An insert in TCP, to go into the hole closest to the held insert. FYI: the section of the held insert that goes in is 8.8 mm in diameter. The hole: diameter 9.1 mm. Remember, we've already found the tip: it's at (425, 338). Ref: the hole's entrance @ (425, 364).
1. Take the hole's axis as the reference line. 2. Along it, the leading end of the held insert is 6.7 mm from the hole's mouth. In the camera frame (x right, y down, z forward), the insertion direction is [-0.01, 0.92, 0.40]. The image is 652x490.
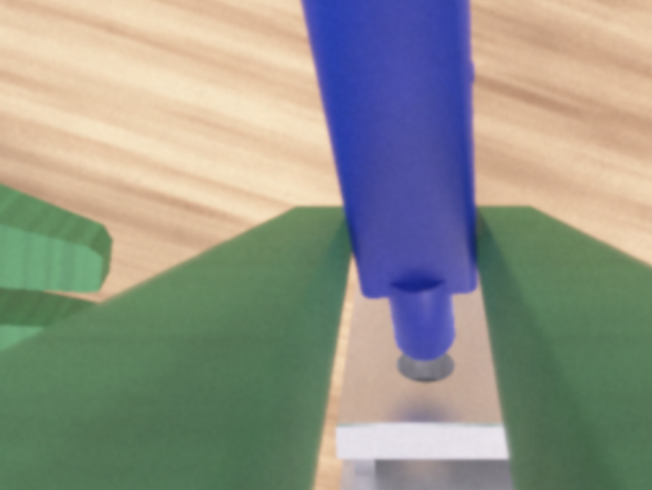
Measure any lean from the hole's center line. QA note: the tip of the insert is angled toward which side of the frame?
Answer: Right
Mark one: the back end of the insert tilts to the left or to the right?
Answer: left
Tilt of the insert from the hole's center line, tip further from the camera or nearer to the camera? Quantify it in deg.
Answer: 20° further
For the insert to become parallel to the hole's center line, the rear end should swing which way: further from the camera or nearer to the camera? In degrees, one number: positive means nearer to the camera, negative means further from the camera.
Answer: -20
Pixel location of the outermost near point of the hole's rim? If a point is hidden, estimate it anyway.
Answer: (425, 382)
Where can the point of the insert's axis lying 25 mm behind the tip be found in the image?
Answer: (410, 212)
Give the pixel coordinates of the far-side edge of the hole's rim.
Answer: (425, 347)
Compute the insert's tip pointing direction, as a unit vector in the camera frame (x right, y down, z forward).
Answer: [0.08, 0.73, 0.68]
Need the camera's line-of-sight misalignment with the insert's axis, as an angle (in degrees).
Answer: 37
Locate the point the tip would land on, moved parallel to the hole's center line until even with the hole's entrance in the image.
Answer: (424, 376)
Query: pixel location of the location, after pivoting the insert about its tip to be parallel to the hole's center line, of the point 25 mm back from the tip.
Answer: (428, 178)
